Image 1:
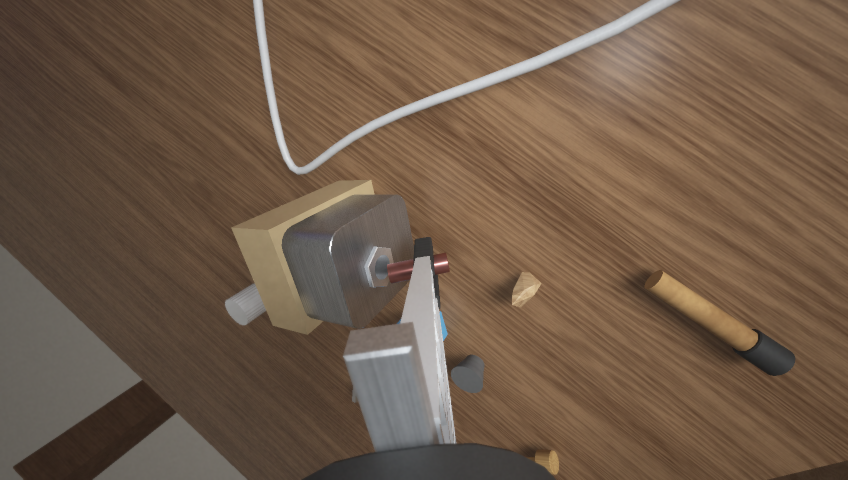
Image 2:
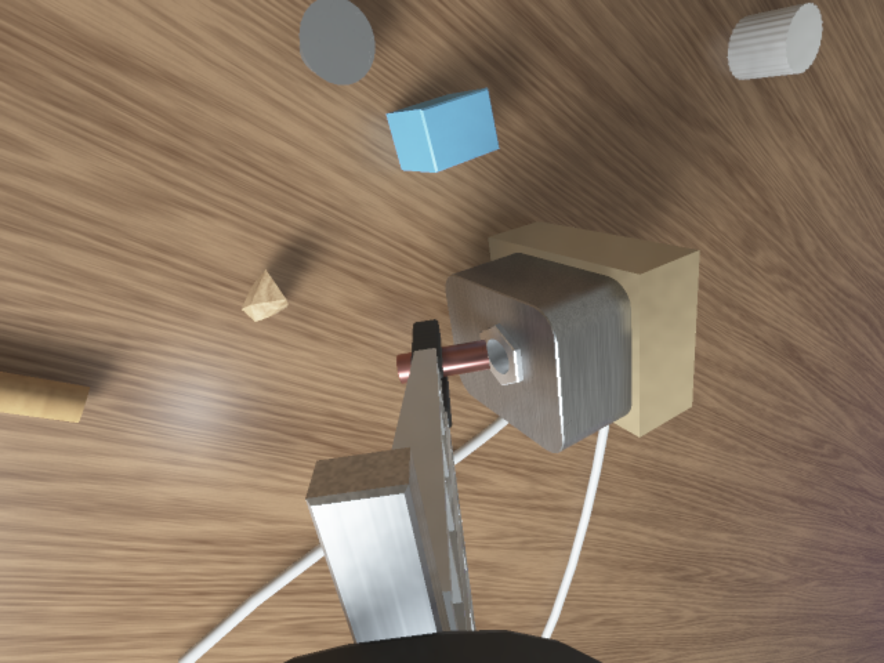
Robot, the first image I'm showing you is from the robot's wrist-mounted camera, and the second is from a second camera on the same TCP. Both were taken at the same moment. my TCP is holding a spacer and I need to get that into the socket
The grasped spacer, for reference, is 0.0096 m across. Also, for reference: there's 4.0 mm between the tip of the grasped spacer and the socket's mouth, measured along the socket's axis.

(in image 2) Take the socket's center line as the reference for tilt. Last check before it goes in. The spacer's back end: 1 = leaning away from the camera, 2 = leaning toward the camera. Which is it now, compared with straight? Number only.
1

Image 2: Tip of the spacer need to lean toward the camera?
No

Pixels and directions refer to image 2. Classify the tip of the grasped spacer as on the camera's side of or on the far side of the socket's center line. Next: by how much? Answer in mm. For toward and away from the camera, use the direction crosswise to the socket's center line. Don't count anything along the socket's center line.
2.2 mm to the camera's side

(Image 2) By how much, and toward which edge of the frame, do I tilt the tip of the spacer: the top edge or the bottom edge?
14° toward the top edge

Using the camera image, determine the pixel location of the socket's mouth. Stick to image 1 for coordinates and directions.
(382,267)

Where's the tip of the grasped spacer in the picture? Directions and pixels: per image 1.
(389,273)

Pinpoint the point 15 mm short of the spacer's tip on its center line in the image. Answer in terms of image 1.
(420,267)

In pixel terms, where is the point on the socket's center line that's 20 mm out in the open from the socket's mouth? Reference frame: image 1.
(418,271)

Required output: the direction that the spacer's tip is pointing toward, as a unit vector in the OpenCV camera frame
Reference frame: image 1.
[-0.98, 0.20, 0.02]

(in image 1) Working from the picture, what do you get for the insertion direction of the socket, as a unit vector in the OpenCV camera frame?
[-0.88, -0.06, 0.47]

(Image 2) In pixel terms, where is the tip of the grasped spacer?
(488,354)

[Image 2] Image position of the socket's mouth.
(497,356)

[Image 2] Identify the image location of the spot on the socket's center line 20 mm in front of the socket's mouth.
(444,379)

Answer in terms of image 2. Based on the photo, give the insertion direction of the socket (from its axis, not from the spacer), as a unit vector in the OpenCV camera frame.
[0.86, -0.33, 0.40]

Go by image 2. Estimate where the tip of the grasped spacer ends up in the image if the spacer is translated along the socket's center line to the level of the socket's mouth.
(498,349)

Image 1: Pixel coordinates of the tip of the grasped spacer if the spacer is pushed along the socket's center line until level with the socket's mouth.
(382,272)

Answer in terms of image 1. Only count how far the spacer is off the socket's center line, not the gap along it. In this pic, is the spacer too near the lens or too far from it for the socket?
Too far

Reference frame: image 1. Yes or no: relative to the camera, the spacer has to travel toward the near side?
Yes

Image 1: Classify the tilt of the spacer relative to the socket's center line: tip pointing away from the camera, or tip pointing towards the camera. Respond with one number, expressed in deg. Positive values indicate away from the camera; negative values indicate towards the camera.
-25

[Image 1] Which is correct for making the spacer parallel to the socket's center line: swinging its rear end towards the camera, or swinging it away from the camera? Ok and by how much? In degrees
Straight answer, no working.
25° towards
